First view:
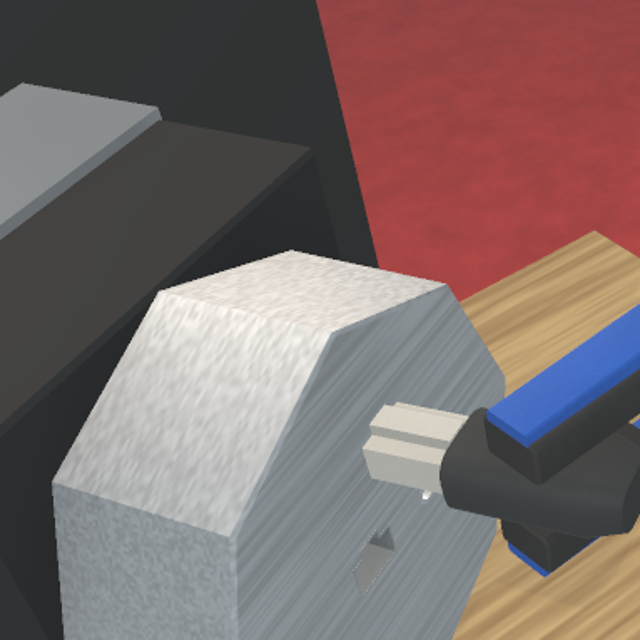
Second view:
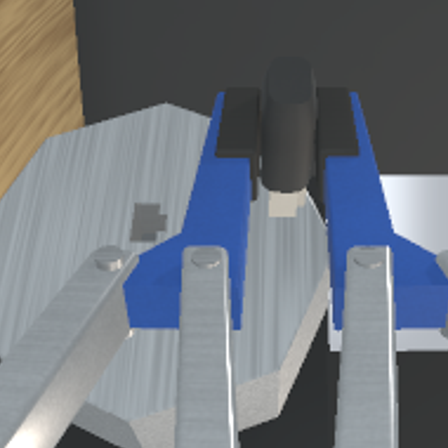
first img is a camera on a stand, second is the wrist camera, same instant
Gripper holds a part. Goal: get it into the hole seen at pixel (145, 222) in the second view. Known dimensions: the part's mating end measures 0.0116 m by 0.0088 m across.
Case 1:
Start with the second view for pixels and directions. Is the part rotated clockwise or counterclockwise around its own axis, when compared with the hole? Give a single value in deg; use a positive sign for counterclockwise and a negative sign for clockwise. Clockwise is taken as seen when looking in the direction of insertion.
0.0
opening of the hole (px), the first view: (375, 561)
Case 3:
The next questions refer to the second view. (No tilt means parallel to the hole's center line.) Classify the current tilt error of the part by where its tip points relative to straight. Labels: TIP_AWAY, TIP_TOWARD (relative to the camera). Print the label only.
TIP_AWAY
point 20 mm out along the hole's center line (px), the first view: (469, 590)
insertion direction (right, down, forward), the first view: [-0.92, -0.22, 0.34]
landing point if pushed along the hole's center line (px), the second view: (281, 220)
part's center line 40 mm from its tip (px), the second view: (289, 94)
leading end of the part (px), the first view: (382, 439)
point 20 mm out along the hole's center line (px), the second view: (134, 177)
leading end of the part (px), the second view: (282, 197)
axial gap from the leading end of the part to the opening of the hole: 10.5 mm
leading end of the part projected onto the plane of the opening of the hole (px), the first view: (329, 425)
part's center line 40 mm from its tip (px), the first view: (608, 486)
